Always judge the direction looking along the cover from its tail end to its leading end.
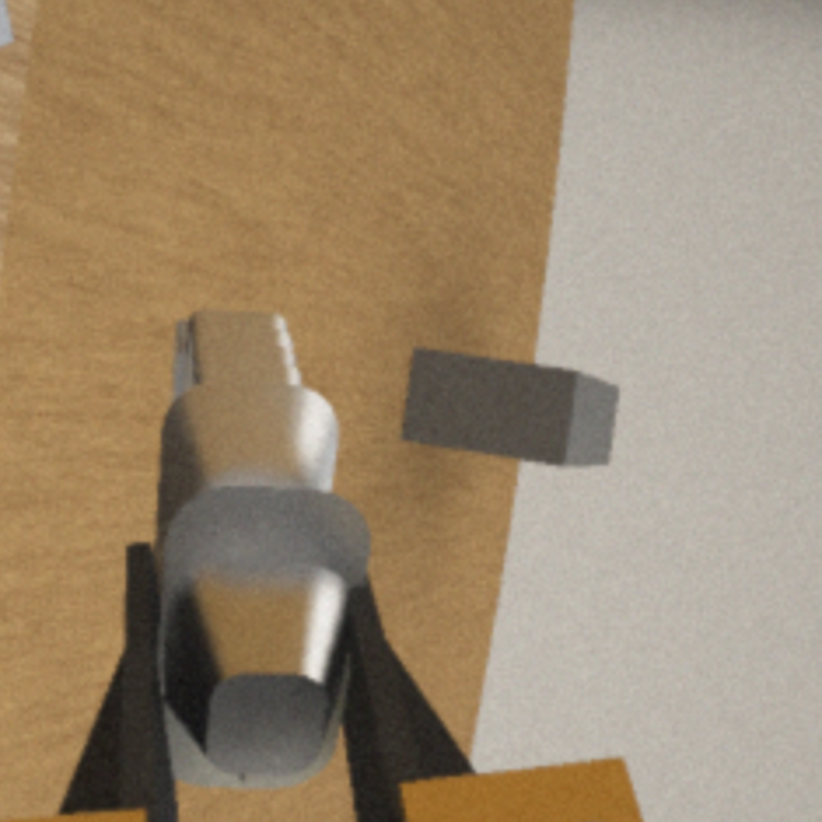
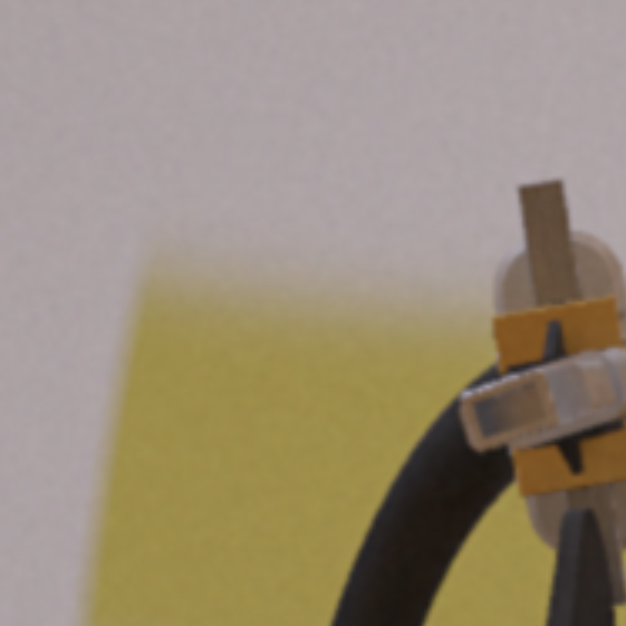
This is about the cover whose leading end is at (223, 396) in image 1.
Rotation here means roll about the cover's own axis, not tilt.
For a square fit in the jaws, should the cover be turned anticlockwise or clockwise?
anticlockwise
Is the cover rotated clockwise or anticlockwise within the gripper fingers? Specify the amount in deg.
clockwise, 9.3°
